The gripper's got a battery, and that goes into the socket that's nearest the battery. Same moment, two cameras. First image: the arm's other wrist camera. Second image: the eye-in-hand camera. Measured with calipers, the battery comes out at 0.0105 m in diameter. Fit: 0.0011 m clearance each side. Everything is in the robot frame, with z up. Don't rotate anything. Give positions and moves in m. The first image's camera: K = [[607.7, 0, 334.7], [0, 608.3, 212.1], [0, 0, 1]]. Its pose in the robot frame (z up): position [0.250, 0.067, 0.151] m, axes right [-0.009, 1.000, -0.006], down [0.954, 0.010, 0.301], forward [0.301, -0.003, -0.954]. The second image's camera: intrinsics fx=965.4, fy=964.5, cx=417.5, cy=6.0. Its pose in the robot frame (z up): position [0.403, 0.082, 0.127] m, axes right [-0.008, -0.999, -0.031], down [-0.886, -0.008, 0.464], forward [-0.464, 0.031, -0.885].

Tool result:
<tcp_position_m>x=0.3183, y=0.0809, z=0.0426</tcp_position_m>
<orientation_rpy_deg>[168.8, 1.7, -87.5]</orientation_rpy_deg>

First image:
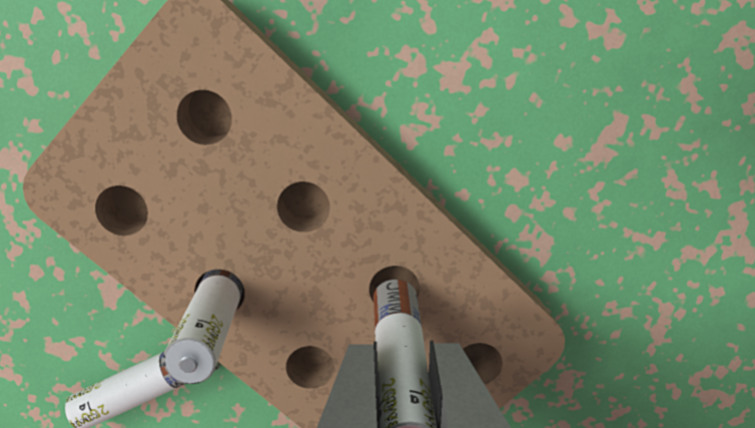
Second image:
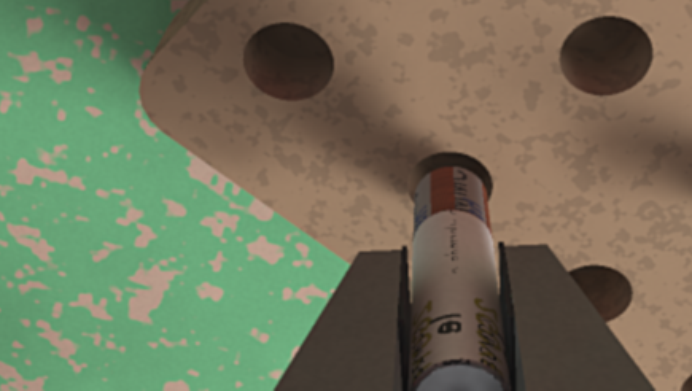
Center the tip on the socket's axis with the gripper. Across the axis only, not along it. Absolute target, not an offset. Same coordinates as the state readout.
x=0.3179, y=0.0810, z=0.0426
